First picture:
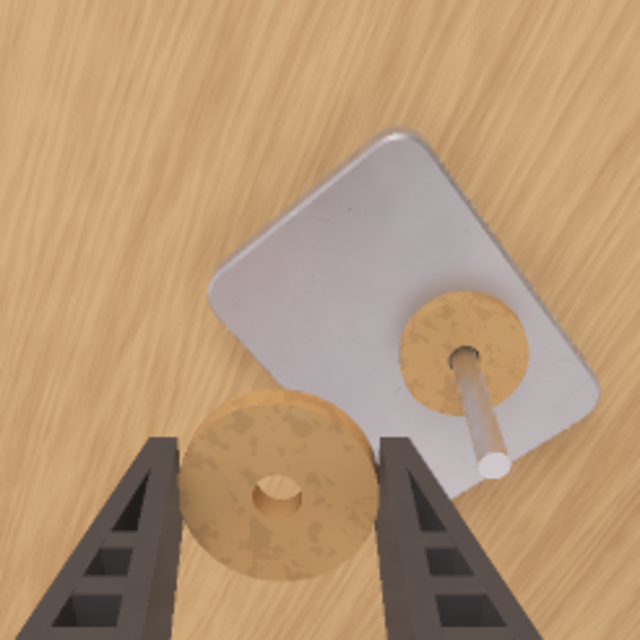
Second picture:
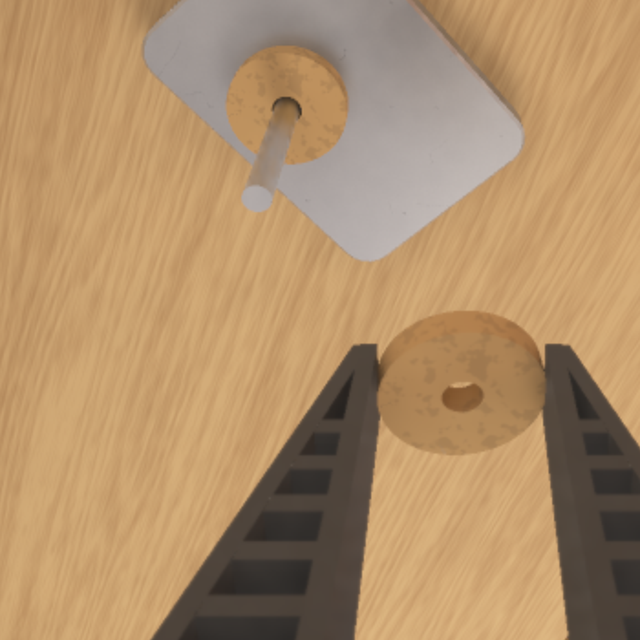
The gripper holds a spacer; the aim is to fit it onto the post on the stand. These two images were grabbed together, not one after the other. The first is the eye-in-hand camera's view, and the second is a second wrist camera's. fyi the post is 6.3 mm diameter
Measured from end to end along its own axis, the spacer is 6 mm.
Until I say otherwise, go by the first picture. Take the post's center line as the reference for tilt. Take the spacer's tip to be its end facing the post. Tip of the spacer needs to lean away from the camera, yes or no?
No
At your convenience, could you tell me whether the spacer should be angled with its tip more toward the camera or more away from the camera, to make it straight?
Toward
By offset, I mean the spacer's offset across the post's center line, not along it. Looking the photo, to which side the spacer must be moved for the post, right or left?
Right
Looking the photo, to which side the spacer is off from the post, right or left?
Left
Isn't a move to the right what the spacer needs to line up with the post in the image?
Yes
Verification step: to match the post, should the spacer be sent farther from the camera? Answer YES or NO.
YES
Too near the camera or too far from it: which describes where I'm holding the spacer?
Too near the camera.
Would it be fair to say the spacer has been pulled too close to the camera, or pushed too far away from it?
pulled
